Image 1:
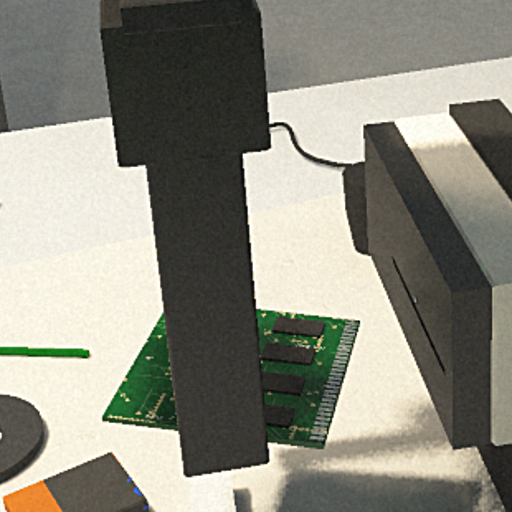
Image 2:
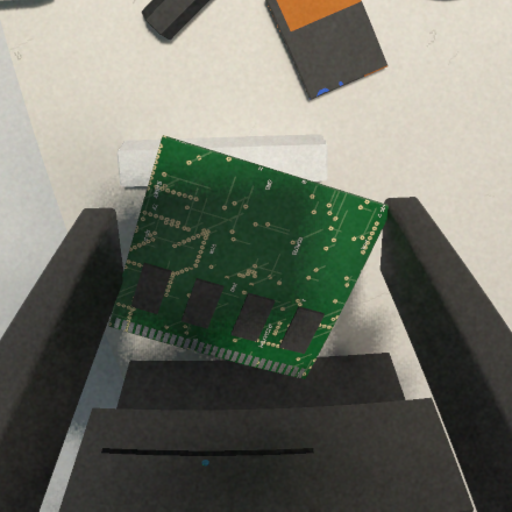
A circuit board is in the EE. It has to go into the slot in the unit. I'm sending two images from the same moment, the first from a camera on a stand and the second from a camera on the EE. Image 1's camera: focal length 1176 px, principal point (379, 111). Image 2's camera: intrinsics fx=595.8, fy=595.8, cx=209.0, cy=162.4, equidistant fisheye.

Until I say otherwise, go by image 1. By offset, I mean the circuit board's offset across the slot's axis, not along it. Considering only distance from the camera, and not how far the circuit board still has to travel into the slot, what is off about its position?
It is too far from the camera

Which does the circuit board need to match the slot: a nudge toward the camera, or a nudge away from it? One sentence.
It needs a nudge toward the camera.

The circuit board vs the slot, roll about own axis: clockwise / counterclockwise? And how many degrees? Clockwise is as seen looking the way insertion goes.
0°

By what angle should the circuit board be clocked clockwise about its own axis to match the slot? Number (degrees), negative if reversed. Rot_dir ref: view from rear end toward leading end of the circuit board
0

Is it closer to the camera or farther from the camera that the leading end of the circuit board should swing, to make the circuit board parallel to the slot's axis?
farther

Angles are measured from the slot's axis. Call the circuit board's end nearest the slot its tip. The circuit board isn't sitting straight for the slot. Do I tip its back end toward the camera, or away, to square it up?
Toward

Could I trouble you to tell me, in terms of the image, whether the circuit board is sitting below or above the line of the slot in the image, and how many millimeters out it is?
Below, 15.3 mm

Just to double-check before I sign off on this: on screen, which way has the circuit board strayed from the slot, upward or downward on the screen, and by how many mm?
Downward, 15.3 mm

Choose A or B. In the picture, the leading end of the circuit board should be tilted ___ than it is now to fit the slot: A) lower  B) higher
B
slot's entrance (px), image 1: (416, 311)
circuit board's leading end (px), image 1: (343, 379)
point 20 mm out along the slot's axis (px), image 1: (344, 321)
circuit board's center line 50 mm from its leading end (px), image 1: (167, 358)
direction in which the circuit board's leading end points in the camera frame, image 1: [0.99, 0.09, -0.12]
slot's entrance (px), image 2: (206, 453)
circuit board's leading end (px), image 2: (208, 353)
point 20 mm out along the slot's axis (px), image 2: (201, 399)
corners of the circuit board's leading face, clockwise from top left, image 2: (112, 324), (301, 375), (302, 379), (111, 327)
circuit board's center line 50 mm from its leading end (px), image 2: (269, 203)
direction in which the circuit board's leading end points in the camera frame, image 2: [-0.29, 0.88, 0.38]
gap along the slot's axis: 20.9 mm
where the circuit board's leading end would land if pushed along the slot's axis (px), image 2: (212, 408)
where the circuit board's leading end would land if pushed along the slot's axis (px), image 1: (417, 368)
